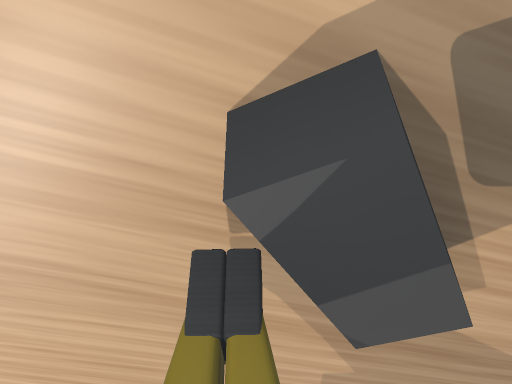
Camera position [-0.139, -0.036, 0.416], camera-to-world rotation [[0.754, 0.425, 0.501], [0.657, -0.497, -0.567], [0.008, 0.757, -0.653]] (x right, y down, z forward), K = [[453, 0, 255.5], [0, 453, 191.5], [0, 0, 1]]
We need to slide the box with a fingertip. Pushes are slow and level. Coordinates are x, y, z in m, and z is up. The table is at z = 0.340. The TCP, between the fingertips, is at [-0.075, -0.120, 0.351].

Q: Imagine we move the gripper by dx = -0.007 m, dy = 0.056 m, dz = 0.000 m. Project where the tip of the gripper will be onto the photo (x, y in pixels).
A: [384, 133]

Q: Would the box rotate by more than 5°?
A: Yes

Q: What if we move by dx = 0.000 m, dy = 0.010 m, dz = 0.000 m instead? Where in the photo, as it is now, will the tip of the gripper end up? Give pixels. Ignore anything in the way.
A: [254, 249]

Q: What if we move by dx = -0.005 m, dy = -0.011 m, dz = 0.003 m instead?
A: [190, 287]

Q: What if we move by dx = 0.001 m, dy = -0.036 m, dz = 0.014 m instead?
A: [154, 356]

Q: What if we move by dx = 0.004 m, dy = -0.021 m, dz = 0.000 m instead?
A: [194, 298]
